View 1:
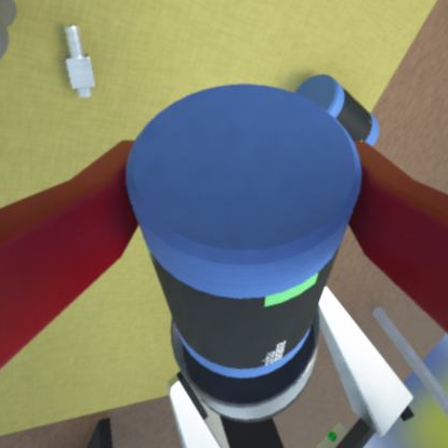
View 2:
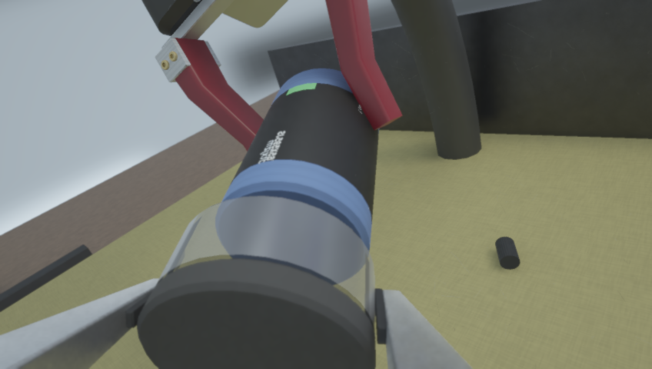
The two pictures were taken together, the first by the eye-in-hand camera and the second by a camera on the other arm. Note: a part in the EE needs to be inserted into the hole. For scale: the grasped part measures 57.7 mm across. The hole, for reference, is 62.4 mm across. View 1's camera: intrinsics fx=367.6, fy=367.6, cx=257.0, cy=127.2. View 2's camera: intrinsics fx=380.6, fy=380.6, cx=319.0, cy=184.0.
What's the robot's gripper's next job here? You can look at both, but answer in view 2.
Swing the part's tail end 3° left and 4° to the far side, pivoting on its leading end. Shift the part 2.5 mm left. Then guide it straight in.
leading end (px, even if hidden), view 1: [244, 297]
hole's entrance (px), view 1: [245, 315]
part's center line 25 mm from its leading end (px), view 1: [244, 269]
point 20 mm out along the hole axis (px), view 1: [241, 297]
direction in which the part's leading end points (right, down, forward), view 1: [-0.03, 0.72, 0.69]
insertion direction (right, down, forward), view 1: [0.05, 0.73, 0.69]
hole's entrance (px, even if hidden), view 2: [276, 270]
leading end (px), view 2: [289, 245]
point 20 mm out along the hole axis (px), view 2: [286, 228]
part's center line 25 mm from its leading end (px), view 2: [303, 199]
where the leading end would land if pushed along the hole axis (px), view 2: [283, 273]
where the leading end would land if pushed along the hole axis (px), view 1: [246, 309]

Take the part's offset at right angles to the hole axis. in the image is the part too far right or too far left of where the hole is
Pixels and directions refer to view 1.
too far right

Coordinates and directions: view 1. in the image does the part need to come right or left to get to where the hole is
left
